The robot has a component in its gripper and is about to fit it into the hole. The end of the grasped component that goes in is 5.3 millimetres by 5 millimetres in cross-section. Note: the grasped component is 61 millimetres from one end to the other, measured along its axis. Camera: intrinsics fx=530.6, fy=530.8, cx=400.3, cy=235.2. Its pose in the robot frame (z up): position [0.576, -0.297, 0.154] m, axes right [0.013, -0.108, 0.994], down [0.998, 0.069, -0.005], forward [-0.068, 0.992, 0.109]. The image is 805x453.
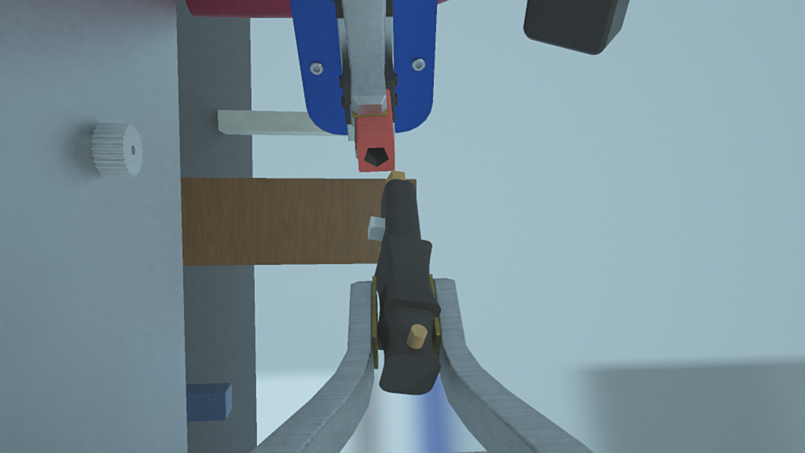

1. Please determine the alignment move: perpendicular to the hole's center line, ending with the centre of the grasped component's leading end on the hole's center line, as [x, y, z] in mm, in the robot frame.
[-3.7, -4.2, -5.4]
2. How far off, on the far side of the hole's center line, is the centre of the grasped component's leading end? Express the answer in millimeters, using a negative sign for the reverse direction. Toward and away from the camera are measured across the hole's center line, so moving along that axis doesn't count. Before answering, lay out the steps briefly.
Tip at x=396, y=178, hole at x=376, y=156
Gap along the axis ≈ 1.4 mm
Pushed straight in, it lands at x=396, y=174
Its miss has a component of 19.5 px away from the camera
Scale that way ≈ 3.14 px/mm
Offset = 19.5 / 3.14 = 6.2 mm
So: 6.2
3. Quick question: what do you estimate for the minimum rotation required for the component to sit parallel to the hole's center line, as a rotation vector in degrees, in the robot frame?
[-1, -2, 7]
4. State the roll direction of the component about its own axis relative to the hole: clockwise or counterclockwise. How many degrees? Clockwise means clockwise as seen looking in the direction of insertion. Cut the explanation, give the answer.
clockwise, 13 deg
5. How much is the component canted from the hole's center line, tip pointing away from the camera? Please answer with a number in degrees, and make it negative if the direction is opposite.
8
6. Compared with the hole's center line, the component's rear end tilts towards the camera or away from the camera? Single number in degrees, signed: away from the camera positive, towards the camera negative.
-8
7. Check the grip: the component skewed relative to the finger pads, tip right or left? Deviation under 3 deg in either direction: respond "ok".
ok
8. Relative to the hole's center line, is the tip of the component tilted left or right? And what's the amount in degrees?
right, 1 deg
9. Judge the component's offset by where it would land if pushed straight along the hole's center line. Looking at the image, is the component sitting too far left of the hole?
No
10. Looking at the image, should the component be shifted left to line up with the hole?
Yes
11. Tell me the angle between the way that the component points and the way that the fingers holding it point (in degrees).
0 deg
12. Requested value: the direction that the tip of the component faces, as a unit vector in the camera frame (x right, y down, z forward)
[-0.04, -0.62, 0.79]
